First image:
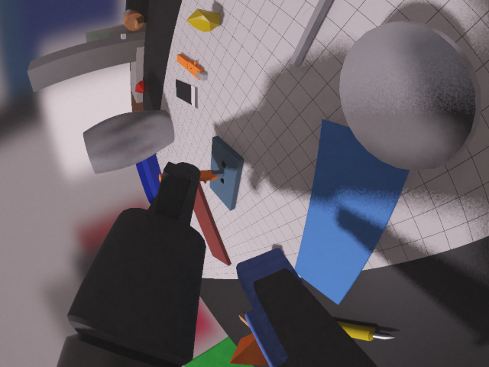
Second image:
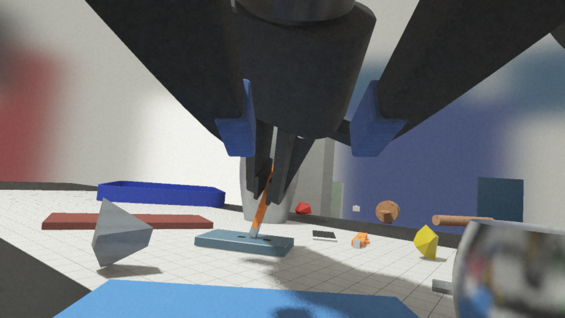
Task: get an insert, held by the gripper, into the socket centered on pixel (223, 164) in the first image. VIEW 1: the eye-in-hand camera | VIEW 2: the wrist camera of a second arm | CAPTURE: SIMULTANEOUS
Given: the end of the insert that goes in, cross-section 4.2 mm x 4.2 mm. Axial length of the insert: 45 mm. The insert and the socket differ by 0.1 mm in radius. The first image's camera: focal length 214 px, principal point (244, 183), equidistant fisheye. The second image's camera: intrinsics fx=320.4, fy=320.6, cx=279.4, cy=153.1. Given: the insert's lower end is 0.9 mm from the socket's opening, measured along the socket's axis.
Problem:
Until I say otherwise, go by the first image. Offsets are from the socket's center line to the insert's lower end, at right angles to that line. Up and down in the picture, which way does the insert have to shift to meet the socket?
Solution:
Up
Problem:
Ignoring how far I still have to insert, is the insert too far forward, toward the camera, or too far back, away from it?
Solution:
It's too far back.
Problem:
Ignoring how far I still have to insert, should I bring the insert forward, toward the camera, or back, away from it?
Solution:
I should bring it forward.
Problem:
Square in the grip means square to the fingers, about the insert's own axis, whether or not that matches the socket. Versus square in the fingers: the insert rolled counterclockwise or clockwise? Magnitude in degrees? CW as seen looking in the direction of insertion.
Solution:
Can't tell exactly from this view: probably between 44.0 degrees clockwise and 9.0 degrees counterclockwise. I'd look again from closer, or from another side.
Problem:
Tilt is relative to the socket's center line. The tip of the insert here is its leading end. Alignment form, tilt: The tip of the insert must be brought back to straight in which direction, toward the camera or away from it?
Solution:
The tip must be brought back 4.3° toward the camera.
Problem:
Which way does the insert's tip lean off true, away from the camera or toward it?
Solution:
Away
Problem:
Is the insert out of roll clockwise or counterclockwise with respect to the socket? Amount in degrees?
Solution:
Hard to tell from this view: somewhere between 7.0 degrees clockwise and 46.0 degrees counterclockwise. A closer look or another angle would help.
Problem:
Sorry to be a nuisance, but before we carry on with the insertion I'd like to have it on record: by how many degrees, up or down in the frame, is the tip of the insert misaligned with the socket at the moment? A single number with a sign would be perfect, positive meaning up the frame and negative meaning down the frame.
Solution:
-15.5°
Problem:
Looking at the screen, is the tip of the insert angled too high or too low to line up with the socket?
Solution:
Too low
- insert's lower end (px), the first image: (221, 174)
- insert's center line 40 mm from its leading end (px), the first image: (167, 178)
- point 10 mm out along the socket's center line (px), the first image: (211, 169)
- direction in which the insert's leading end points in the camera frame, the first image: [0.80, -0.09, 0.59]
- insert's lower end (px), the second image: (252, 236)
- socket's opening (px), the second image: (267, 239)
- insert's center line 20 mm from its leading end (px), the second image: (264, 203)
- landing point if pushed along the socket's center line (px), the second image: (252, 238)
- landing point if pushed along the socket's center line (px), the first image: (222, 173)
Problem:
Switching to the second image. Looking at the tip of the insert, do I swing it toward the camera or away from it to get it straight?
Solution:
Away
